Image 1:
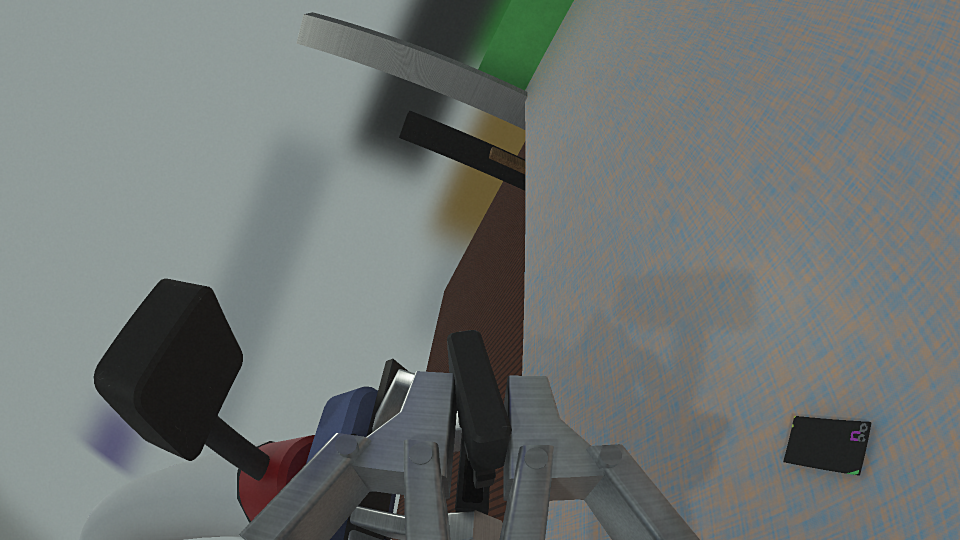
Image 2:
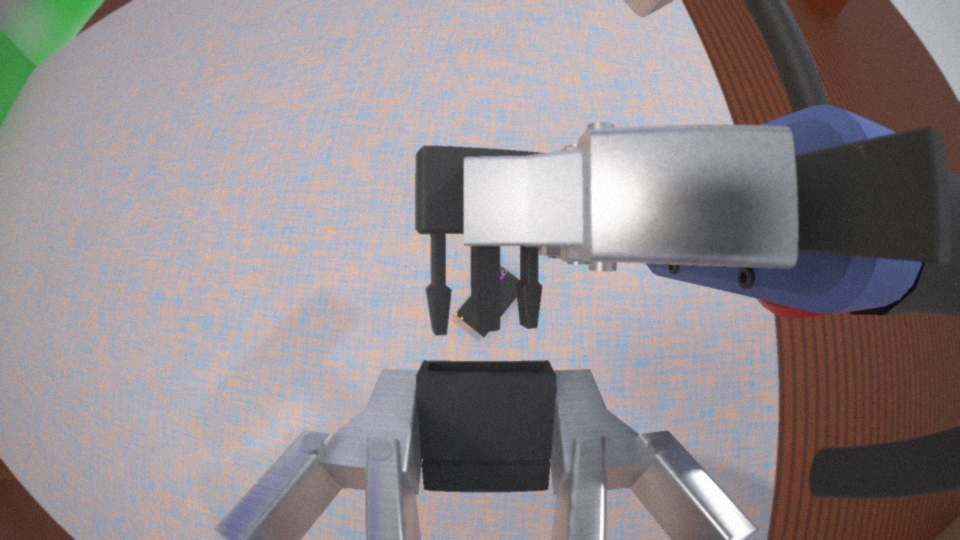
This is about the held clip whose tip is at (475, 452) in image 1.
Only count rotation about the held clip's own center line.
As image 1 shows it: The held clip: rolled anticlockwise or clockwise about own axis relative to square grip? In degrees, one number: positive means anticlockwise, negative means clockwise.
15
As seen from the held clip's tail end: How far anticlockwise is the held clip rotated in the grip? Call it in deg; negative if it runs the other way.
15
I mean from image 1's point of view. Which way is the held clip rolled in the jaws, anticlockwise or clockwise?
Anticlockwise
